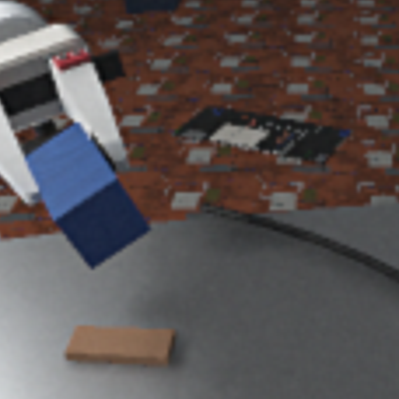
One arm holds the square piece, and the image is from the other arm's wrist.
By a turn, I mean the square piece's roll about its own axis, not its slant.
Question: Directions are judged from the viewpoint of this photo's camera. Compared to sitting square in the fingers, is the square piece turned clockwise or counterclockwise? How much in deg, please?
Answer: Counterclockwise, 16°
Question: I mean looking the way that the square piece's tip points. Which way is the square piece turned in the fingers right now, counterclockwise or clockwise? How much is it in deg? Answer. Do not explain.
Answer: Clockwise, 16°
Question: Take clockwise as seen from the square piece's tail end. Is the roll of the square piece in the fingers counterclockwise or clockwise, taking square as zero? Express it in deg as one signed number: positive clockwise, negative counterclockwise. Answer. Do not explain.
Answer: +16
